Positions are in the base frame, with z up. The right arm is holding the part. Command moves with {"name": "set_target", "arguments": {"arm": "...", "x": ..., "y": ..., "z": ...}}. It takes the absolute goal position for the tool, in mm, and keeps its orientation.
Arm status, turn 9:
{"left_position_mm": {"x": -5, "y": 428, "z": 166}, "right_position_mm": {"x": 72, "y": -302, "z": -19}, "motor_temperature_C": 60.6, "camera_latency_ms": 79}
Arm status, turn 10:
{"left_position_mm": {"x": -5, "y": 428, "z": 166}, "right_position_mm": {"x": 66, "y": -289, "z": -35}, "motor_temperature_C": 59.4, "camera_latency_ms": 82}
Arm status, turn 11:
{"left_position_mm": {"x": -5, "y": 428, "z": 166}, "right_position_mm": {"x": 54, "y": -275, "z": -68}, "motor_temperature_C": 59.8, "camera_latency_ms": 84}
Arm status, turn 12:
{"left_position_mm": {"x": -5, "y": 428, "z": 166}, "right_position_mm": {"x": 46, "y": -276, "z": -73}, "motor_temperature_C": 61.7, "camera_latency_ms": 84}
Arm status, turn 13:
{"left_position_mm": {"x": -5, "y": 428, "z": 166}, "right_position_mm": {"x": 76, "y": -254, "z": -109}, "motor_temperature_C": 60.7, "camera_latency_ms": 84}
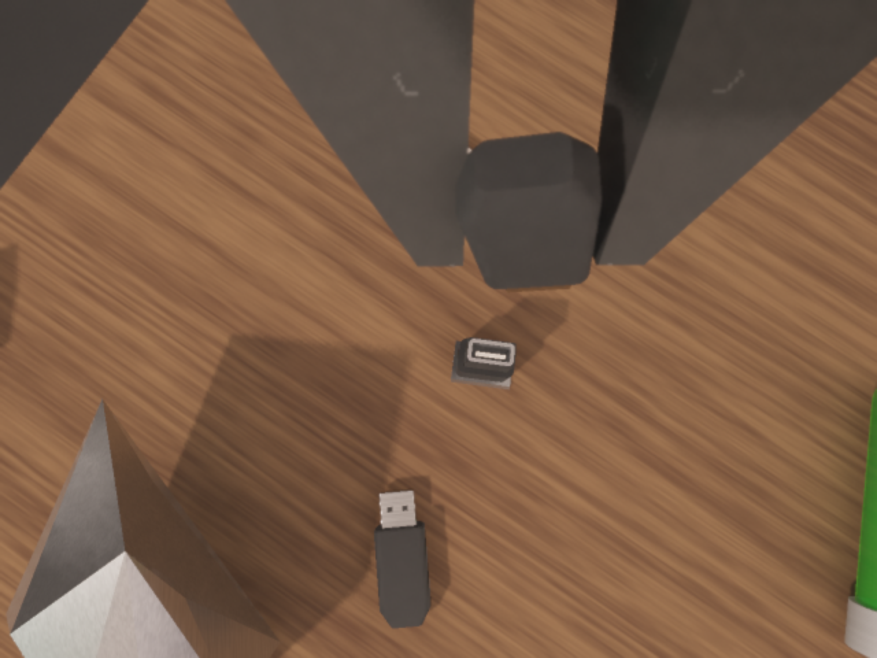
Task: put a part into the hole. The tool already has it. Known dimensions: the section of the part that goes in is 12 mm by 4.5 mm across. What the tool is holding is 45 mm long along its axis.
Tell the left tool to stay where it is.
{"name": "set_target", "arguments": {"arm": "left", "x": -5, "y": 428, "z": 166}}

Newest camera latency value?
84 ms
